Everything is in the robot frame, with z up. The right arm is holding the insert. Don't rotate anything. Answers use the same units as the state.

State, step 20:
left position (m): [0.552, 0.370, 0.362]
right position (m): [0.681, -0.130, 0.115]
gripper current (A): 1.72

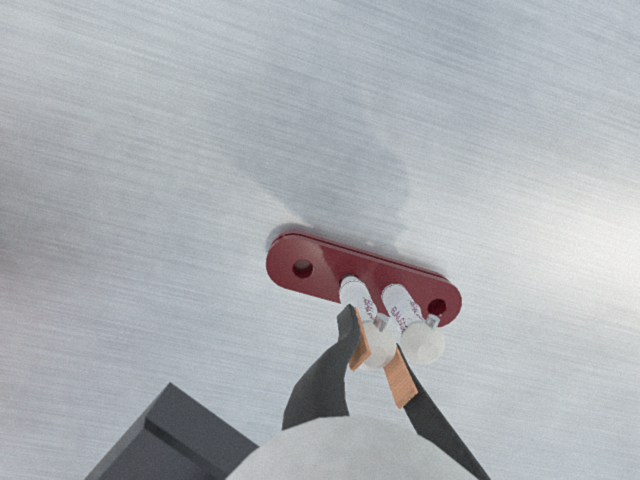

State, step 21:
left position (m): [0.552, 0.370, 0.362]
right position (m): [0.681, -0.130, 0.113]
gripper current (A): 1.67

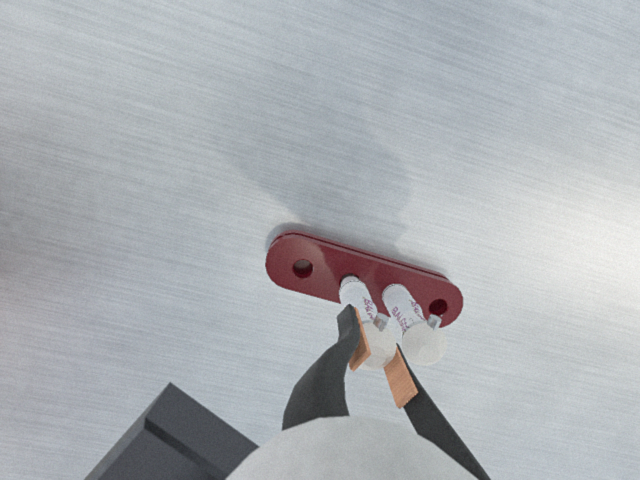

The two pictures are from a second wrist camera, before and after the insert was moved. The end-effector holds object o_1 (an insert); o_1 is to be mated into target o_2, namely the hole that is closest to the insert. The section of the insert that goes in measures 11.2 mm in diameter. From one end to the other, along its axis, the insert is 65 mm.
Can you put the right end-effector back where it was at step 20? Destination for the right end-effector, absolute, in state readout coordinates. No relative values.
[0.681, -0.130, 0.115]

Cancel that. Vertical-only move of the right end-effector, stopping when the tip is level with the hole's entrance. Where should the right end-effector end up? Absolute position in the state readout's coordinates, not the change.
[0.681, -0.130, 0.110]
